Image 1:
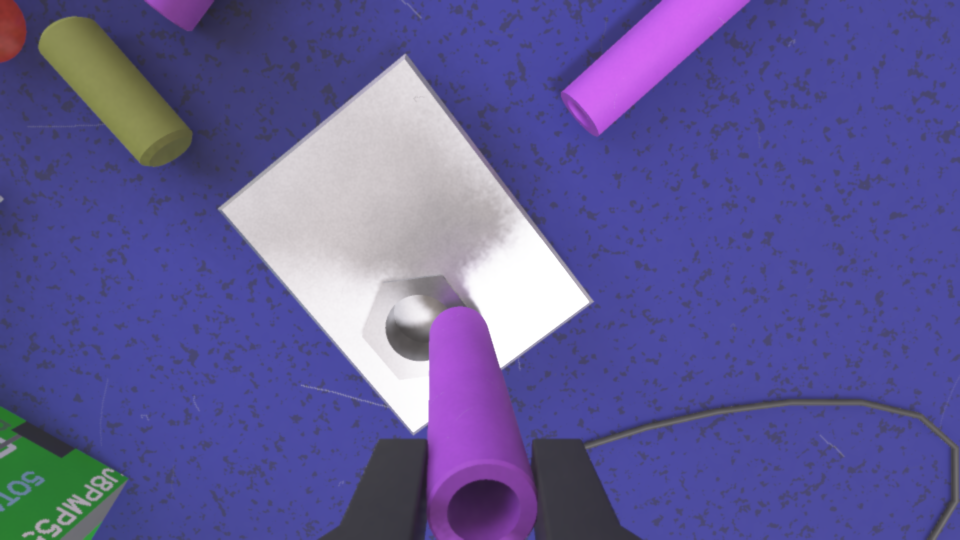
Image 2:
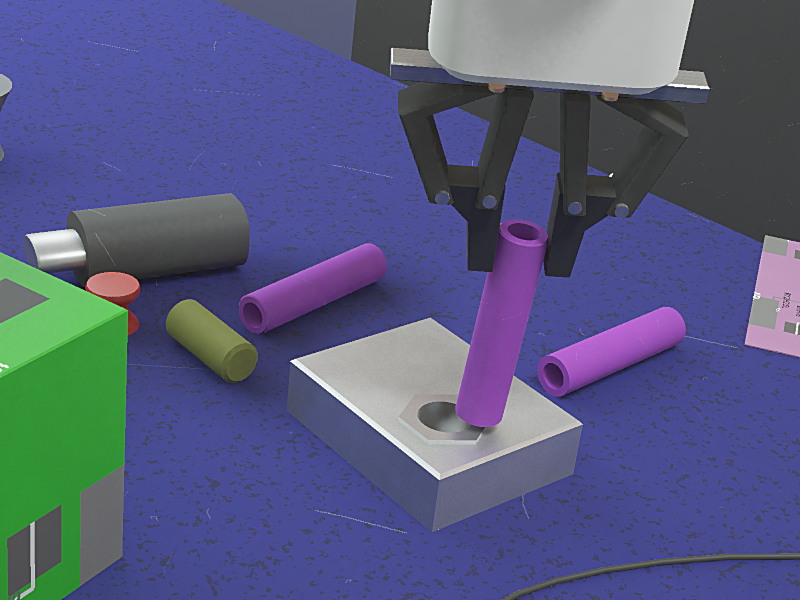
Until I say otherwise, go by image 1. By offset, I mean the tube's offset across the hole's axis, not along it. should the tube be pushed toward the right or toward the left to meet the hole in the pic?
toward the left
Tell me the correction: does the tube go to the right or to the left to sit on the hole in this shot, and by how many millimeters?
To the left, 11.5 millimeters
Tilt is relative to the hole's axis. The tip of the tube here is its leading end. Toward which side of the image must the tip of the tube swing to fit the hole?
Right
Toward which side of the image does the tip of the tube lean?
Left
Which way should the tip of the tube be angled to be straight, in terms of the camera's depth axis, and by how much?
Away from the camera, 3°
